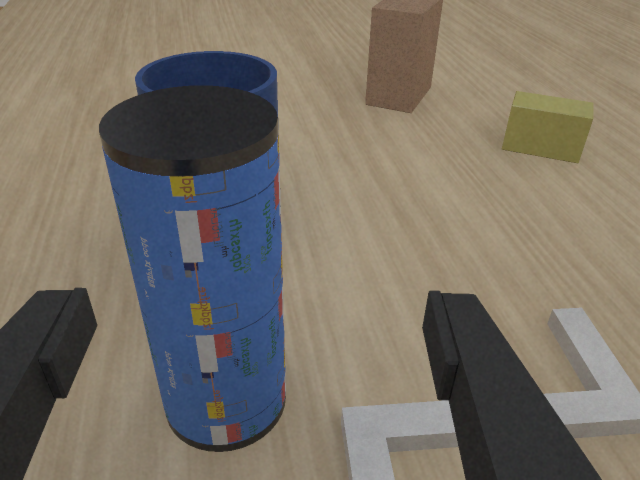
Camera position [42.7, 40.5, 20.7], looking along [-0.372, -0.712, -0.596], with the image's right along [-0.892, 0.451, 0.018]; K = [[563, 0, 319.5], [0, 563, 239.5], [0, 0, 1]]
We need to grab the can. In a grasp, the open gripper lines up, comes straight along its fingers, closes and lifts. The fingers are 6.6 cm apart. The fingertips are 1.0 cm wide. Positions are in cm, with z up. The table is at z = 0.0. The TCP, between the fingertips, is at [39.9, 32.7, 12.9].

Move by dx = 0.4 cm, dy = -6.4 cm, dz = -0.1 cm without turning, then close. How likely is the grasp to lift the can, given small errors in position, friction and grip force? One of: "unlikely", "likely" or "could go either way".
unlikely

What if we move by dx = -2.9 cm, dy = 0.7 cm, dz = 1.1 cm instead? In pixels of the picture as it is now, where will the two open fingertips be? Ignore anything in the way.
[241, 241] and [572, 244]

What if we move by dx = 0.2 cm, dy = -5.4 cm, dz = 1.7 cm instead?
[32, 122] and [298, 126]
